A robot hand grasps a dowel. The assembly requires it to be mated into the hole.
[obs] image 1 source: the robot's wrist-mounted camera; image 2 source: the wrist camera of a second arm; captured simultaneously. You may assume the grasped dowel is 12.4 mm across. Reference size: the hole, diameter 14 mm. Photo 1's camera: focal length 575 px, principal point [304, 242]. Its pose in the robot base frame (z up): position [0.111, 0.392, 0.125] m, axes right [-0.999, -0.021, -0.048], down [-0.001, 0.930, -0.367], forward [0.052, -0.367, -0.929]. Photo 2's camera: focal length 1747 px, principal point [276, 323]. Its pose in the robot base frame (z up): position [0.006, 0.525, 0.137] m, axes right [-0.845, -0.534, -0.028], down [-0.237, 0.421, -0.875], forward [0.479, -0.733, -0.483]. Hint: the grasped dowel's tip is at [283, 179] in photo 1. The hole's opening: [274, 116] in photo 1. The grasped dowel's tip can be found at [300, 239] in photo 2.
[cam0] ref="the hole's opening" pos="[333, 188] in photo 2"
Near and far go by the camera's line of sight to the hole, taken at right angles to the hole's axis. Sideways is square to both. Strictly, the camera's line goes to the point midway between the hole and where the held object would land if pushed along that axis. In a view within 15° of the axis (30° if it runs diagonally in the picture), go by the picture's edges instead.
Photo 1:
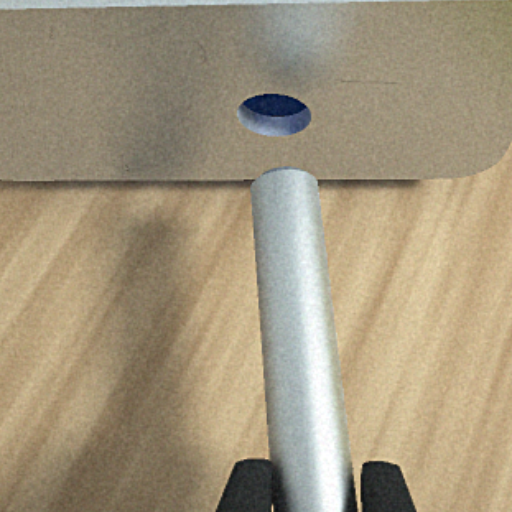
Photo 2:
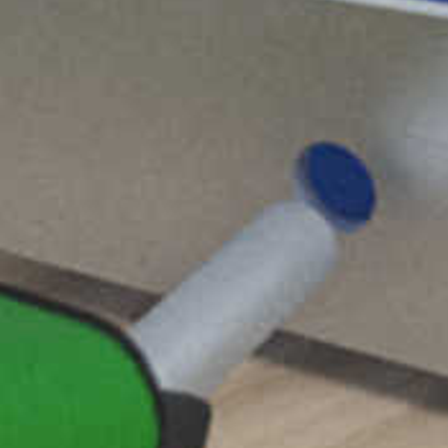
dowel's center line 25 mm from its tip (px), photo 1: [296, 310]
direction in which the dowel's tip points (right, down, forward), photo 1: [-0.10, -0.92, 0.39]
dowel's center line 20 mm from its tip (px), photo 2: [235, 300]
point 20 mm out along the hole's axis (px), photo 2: [256, 242]
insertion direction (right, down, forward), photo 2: [0.53, -0.42, 0.73]
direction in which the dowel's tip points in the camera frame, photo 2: [0.43, -0.43, 0.79]
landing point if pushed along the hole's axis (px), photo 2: [345, 206]
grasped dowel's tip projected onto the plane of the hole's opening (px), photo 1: [285, 123]
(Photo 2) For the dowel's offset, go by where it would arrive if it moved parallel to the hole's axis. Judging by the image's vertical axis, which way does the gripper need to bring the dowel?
Up
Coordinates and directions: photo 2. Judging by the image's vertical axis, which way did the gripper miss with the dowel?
Down
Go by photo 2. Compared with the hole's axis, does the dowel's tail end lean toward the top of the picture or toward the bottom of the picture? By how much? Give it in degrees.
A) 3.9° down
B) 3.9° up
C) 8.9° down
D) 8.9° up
A
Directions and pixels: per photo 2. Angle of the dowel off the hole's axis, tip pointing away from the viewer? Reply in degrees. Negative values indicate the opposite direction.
+5.8
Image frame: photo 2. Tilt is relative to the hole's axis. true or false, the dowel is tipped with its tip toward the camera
false
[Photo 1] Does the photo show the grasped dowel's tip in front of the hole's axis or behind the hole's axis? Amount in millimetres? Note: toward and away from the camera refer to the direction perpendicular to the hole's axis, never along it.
2 mm behind
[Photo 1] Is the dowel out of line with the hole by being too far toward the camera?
No
